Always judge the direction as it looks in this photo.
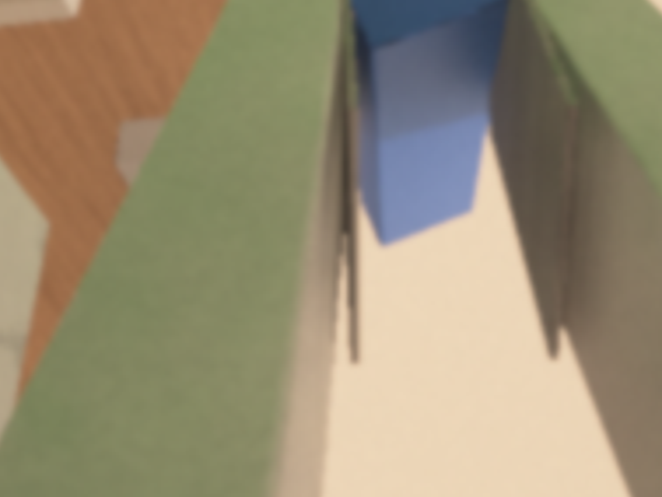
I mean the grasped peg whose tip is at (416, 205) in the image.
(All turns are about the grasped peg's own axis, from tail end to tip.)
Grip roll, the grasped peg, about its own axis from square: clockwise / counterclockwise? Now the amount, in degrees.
counterclockwise, 21°
